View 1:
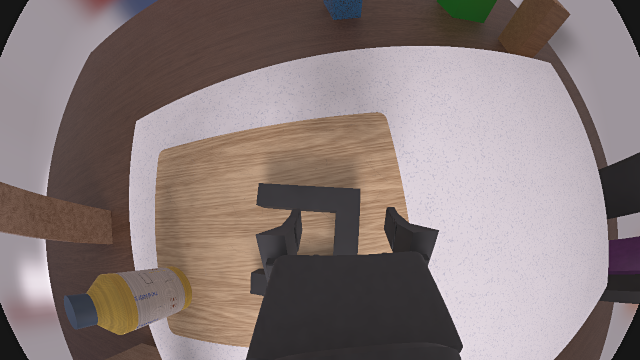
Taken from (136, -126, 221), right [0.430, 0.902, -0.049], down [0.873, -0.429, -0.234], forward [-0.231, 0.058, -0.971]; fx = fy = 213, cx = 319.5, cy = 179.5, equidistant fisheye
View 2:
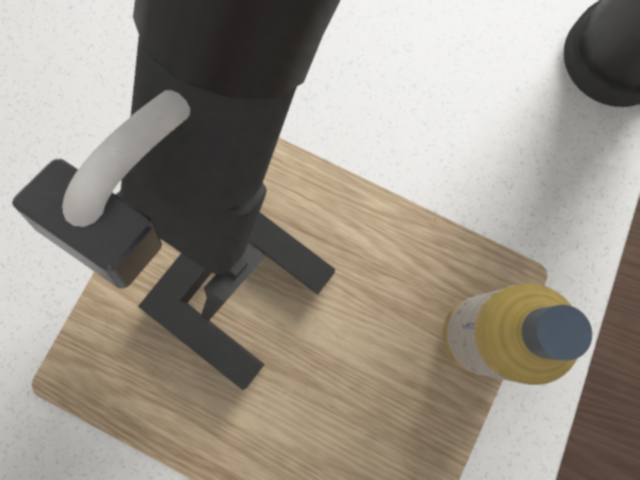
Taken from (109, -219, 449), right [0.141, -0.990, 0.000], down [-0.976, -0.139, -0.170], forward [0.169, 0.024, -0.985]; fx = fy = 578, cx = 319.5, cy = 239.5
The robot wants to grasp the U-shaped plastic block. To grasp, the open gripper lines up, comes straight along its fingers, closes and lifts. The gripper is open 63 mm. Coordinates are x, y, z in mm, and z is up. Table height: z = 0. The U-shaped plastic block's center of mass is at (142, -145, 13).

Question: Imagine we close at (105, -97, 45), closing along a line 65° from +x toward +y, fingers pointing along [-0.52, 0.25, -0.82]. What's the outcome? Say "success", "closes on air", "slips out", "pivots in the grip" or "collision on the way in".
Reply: closes on air
